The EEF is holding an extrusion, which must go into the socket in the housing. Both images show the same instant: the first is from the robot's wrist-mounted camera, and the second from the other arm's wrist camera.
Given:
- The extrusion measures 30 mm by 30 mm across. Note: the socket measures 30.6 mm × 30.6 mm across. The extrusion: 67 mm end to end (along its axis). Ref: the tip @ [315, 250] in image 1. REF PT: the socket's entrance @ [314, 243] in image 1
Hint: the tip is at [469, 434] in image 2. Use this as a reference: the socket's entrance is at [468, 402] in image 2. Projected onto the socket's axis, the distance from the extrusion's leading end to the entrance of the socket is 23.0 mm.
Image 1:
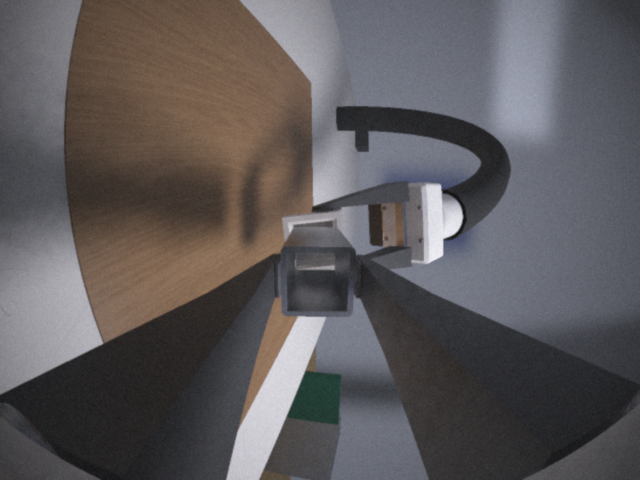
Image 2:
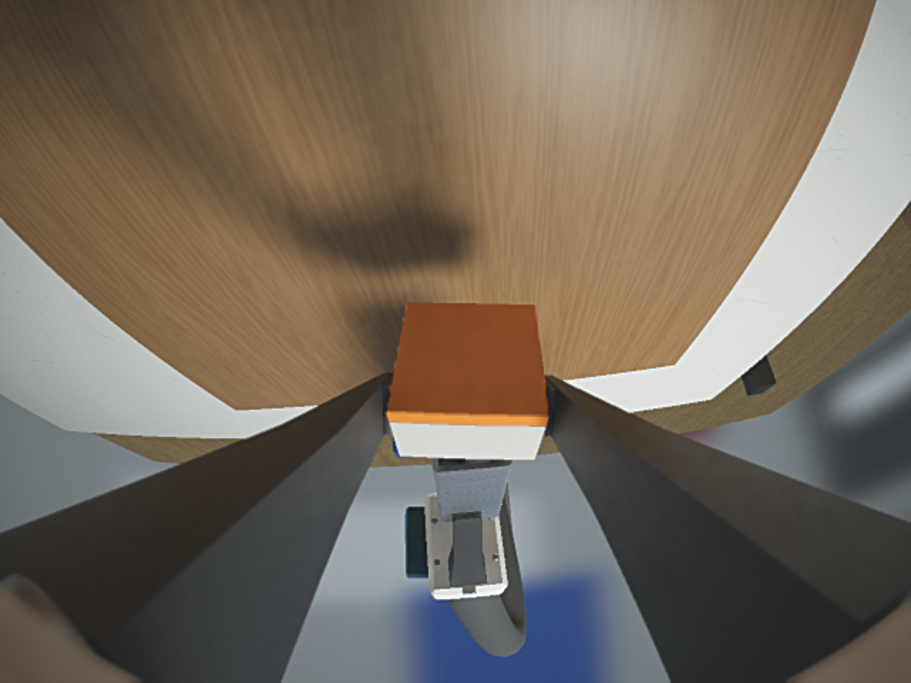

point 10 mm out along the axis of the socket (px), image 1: [315, 246]
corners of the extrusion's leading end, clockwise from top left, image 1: [292, 226], [339, 227], [338, 273], [291, 272]
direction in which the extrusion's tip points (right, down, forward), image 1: [-0.03, -0.16, 0.99]
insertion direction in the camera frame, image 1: [-0.03, -0.16, 0.99]
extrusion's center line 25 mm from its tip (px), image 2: [468, 461]
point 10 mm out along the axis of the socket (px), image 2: [468, 417]
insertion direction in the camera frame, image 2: [-0.02, -0.67, -0.74]
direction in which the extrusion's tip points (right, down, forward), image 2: [-0.02, -0.67, -0.74]
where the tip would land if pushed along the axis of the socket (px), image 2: [469, 402]
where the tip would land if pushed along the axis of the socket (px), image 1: [314, 244]

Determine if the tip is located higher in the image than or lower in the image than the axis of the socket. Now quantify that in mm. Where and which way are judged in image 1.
0.2 mm lower

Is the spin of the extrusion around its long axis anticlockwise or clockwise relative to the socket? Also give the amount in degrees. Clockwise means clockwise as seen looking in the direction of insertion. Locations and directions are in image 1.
7° clockwise
